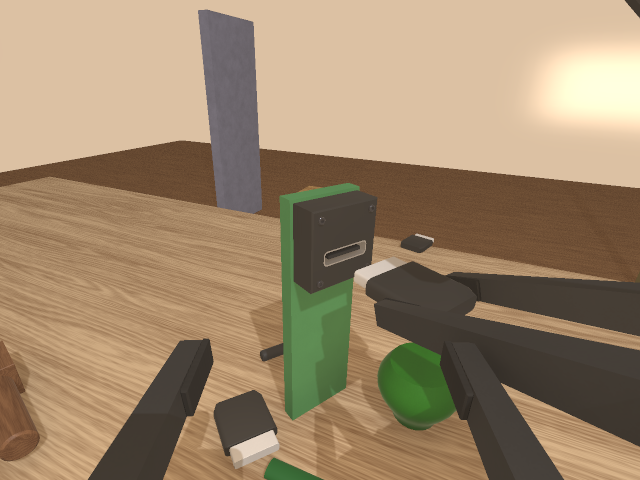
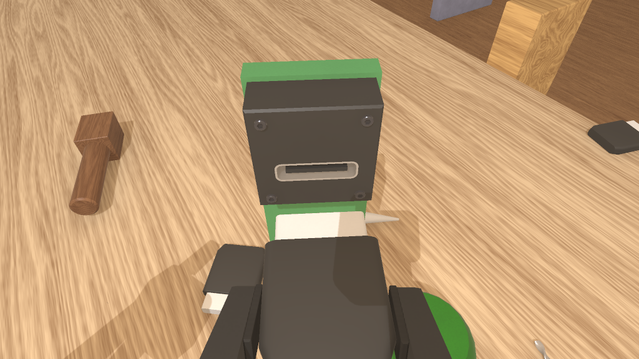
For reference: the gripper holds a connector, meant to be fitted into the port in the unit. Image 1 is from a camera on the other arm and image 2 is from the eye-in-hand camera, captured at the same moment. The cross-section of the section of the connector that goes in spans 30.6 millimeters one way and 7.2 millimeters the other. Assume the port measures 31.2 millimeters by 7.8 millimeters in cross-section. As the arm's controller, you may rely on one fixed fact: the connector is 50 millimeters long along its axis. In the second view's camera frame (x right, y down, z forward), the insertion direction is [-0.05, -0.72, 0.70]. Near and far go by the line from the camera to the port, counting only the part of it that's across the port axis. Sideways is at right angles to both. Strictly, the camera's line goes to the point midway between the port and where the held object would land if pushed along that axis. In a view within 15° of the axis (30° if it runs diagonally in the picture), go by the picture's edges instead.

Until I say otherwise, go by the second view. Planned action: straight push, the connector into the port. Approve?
Yes. It's lined up and straight, so push it straight in.
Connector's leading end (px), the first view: (374, 268)
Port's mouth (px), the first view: (345, 253)
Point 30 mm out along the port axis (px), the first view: (383, 273)
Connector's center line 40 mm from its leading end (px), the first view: (437, 302)
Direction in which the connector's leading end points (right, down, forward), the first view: [-0.61, -0.33, 0.72]
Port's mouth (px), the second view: (316, 171)
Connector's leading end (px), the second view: (320, 218)
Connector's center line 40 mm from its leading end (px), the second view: (327, 332)
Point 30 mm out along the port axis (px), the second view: (320, 233)
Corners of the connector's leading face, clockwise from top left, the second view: (275, 214), (364, 210), (362, 223), (277, 227)
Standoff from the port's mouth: 23.6 mm
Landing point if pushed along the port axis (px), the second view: (317, 171)
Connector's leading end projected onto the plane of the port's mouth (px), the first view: (346, 253)

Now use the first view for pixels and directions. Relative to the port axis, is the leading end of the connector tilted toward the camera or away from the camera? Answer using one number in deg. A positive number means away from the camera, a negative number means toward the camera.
0
